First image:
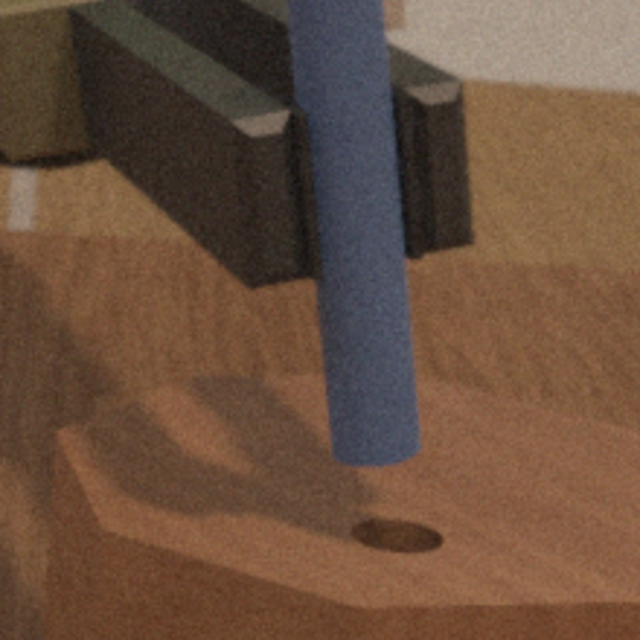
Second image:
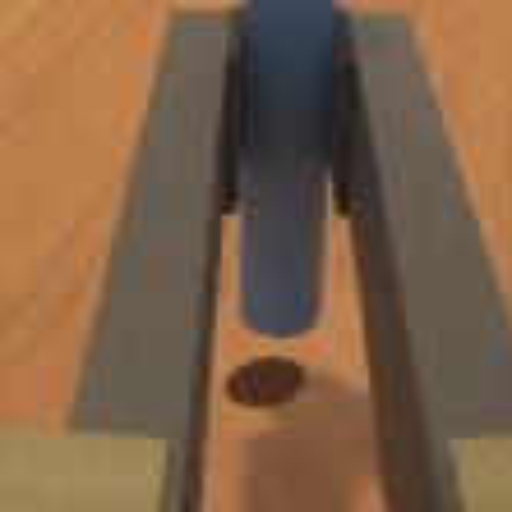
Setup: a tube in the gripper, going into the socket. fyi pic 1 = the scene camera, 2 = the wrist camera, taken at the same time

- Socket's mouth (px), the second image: [265, 381]
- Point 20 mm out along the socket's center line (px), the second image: [238, 269]
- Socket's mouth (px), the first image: [396, 535]
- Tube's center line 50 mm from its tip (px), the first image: [339, 48]
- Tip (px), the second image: [280, 314]
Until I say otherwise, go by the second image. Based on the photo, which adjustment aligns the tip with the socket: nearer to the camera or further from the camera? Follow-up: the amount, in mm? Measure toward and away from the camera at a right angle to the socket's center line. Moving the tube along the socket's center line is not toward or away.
Further, 0.5 mm
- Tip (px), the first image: [376, 449]
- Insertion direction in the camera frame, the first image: [-0.10, 0.94, 0.32]
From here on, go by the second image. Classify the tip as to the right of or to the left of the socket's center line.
Right
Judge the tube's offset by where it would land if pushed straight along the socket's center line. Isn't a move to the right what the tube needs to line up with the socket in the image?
No
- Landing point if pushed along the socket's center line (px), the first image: [367, 537]
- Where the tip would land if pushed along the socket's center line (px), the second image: [294, 377]
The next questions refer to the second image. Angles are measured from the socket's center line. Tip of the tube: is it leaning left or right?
Left.
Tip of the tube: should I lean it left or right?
Right.
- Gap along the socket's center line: 11.6 mm
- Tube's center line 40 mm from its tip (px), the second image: [288, 47]
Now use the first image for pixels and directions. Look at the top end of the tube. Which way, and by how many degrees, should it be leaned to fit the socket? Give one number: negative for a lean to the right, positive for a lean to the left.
-11°
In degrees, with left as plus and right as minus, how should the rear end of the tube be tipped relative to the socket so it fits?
-11°
